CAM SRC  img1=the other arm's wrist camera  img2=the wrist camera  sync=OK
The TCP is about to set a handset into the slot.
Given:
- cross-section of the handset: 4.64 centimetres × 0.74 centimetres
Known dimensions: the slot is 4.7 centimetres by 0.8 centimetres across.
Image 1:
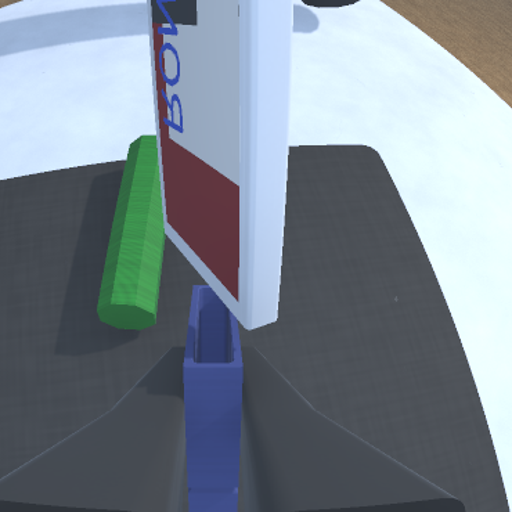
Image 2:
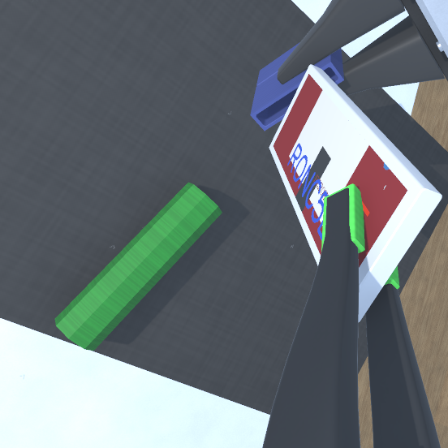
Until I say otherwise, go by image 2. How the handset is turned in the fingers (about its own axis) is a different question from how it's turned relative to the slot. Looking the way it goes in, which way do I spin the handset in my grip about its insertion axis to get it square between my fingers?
Clockwise
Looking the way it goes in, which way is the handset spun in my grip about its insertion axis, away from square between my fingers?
Counterclockwise
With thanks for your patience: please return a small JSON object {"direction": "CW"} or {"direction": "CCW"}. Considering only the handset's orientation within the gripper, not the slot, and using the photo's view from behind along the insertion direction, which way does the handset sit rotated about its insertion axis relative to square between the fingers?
{"direction": "CCW"}
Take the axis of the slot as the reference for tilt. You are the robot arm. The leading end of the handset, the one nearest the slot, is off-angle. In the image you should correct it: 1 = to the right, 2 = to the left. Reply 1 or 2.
1
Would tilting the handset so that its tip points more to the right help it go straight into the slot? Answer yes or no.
yes
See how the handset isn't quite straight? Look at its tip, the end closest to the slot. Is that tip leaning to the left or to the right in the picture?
Left
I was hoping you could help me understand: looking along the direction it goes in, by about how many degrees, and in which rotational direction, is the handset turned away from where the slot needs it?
25.6° counterclockwise
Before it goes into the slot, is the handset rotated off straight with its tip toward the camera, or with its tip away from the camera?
It's rotated with its tip away from the camera.
